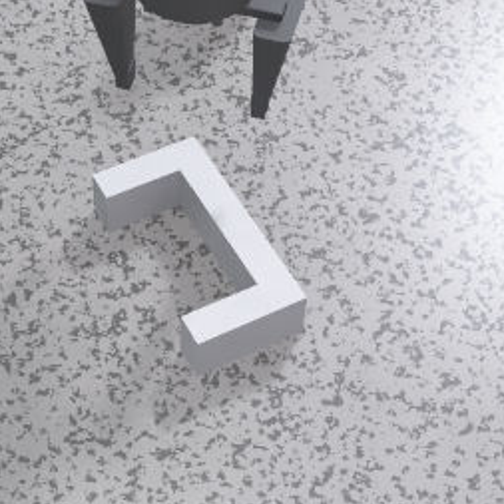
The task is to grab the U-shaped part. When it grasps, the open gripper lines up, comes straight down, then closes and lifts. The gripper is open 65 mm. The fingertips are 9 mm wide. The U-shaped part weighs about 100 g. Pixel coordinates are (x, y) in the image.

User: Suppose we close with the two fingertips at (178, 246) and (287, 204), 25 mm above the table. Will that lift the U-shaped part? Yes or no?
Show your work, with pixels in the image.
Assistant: Way in: clear.
The fingers overlap it by 5 mm from their tips.
Width at the pads: 17 mm
Once gripped, the pads press on it head-on.
Weight: about 100 g
Center of mass: (210, 245), 13 mm horizontally from the middle of where it's gripped
The pads can hold that.
Answer: Yes
